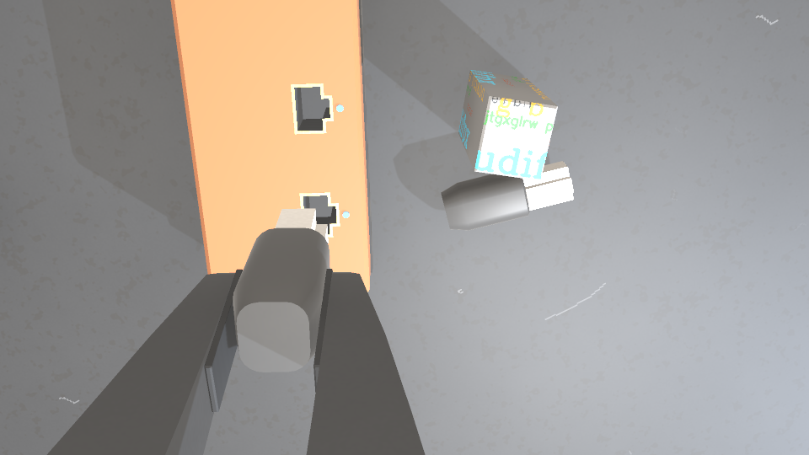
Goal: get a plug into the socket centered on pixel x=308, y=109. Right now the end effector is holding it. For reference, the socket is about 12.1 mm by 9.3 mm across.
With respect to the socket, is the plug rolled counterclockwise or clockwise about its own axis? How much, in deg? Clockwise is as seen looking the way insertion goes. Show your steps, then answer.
Across its tip, its midline runs from (278, 236) to (322, 235)
Matched to the socket, that would run from (278, 236) to (322, 234)
So it's rolled about 2° clockwise
Answer: Clockwise, 2°

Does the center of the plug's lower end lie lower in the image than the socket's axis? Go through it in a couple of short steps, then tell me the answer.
Tip at (300, 235), socket at (308, 109)
Gap along the axis ≈ 62.7 mm
Pushed straight in, it lands at (323, 152)
Its miss has a component of 43.4 px toward the bottom of the picture
Scale that way ≈ 3.54 px/mm
Offset = 43.4 / 3.54 = 12.3 mm
Answer: Yes

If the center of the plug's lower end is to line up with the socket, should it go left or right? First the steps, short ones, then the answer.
Tip at (300, 235), socket at (308, 109)
Gap along the axis ≈ 62.7 mm
Pushed straight in, it lands at (323, 152)
Its miss has a component of 12.9 px right
Scale that way ≈ 3.61 px/mm
Offset = 12.9 / 3.61 = 3.6 mm
Answer: Left

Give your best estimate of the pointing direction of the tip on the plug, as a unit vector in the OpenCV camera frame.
[-0.04, -0.35, 0.94]

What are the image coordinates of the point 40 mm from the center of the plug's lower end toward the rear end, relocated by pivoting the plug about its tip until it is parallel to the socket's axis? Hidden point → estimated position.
(272, 336)
